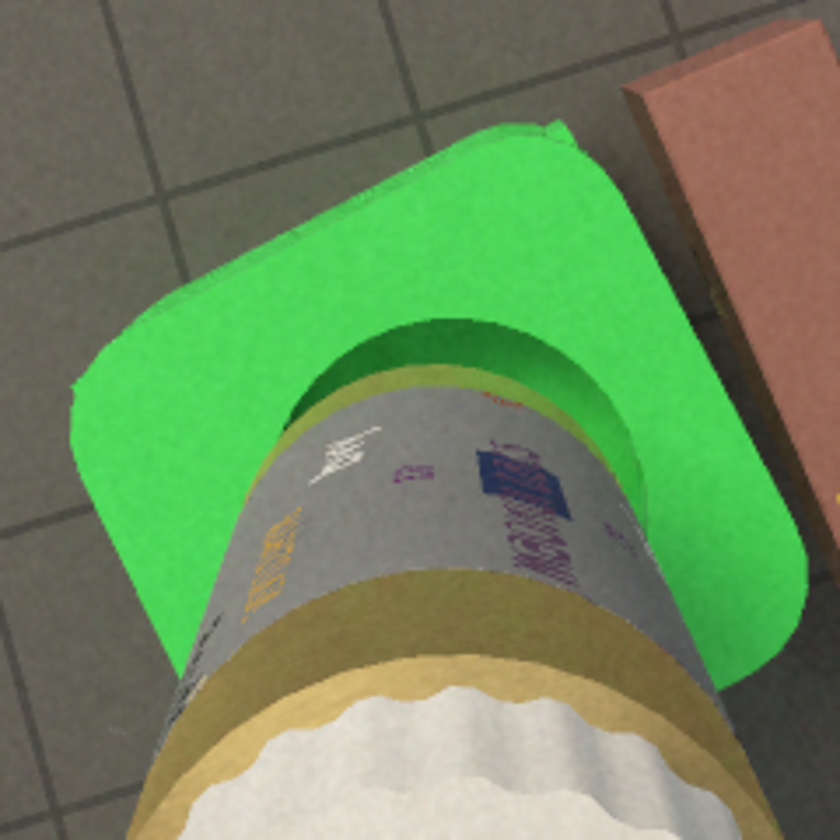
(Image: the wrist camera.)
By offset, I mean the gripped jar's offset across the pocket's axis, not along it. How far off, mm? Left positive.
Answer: 2 mm
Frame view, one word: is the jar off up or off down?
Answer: up
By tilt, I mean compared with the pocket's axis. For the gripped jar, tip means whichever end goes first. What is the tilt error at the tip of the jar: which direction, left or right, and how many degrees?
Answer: Left, 1.7°
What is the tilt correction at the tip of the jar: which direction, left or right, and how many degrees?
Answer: Right, 1.7°
